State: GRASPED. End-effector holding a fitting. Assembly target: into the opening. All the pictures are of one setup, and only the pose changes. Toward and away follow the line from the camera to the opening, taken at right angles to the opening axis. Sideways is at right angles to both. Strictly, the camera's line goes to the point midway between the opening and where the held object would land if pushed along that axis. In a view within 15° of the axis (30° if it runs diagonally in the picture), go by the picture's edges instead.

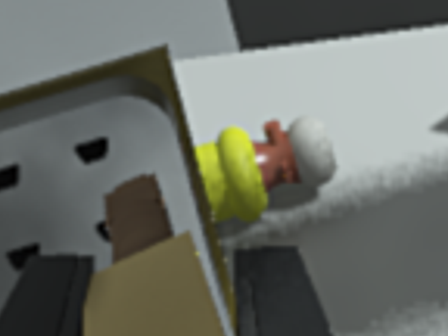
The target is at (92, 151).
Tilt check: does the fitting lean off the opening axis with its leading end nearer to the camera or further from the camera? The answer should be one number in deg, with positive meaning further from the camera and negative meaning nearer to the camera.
+4
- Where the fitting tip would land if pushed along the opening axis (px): (133, 135)

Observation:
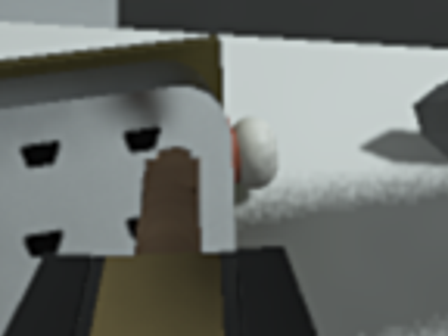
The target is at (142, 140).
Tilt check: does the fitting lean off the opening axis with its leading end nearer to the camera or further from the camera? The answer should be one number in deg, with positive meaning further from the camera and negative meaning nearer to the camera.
+5
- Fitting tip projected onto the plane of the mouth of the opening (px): (168, 136)

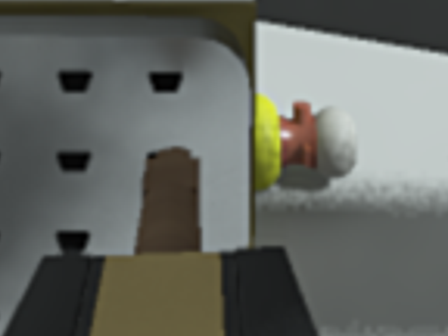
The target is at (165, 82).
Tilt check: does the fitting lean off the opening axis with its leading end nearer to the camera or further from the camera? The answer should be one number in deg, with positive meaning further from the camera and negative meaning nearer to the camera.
0
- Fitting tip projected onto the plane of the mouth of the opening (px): (177, 108)

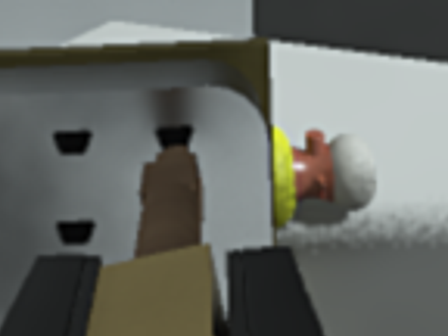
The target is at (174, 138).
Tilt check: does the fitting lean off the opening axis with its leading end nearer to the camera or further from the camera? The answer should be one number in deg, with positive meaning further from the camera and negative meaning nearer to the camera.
-1
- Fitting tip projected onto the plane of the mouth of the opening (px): (175, 146)

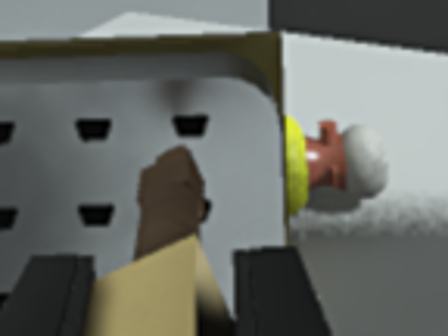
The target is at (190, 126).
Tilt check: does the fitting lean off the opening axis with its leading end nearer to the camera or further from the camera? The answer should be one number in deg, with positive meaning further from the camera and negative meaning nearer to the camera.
0
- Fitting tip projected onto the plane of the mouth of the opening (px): (175, 130)

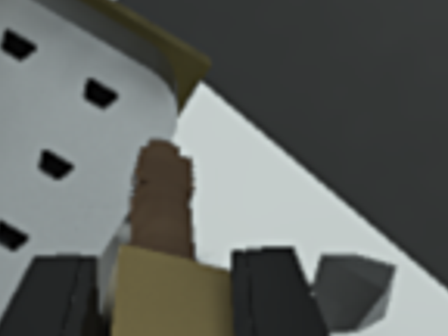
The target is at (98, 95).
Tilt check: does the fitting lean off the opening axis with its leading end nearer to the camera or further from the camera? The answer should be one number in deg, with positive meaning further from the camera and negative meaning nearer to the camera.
0
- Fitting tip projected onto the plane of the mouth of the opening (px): (162, 113)
